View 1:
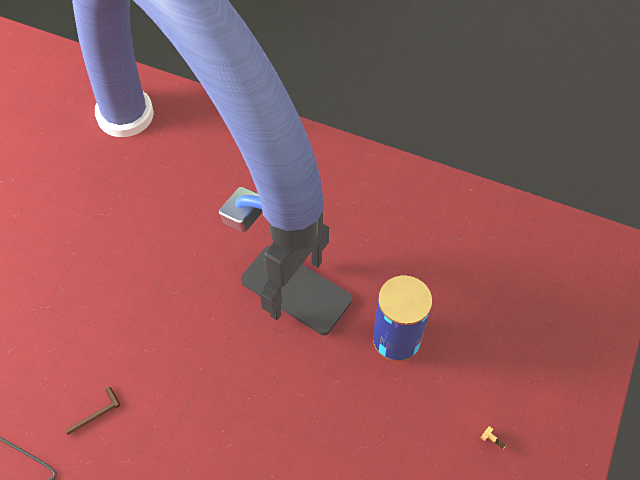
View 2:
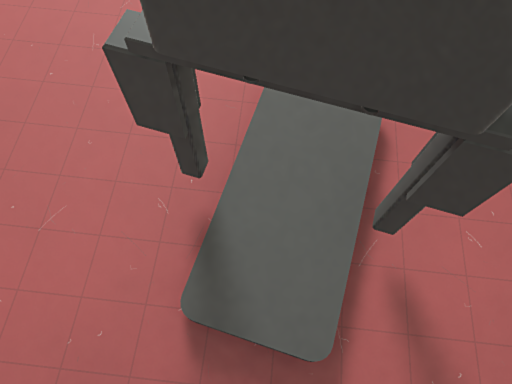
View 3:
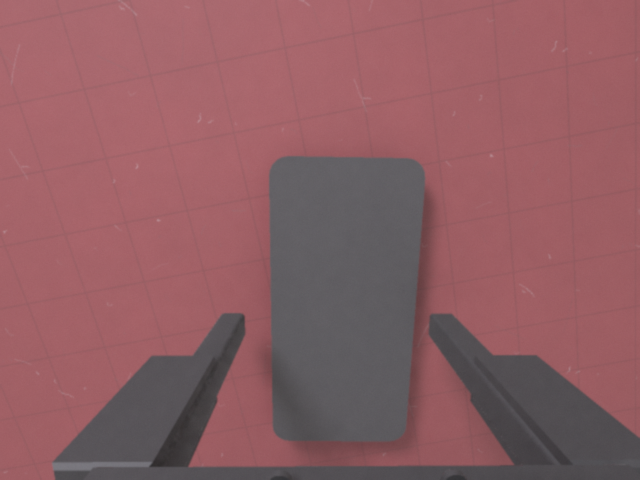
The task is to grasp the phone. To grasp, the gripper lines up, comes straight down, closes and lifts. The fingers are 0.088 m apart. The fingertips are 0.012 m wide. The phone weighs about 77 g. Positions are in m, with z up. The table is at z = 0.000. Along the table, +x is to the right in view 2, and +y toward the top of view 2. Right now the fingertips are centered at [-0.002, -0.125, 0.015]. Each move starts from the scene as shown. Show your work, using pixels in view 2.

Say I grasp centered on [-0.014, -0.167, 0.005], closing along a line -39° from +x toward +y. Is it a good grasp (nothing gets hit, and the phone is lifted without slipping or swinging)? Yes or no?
Open fingertips: [195, 227] and [338, 344]
Their height above the table: 0.005 m
Way in: clear.
The fingers overlap it by 0.004 m from their tips.
Width at the pads: 0.079 m
Once gripped, the pads press on it about 15° from head-on.
Weight: about 77 g
Center of mass: [293, 197], 0.048 m horizontally from the middle of where it's gripped
The pads can hold that.
Answer: Yes

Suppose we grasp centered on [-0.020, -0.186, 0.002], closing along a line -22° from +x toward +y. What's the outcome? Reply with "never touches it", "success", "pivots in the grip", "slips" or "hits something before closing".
Open fingertips: [165, 287] and [339, 361]
Their height above the table: 0.002 m
Way in: clear.
The fingers overlap it by 0.007 m from their tips.
Width at the pads: 0.071 m
Once gripped, the pads press on it head-on.
Weight: about 77 g
Center of mass: [293, 197], 0.068 m horizontally from the middle of where it's gripped
The pads can hold that.
Answer: success
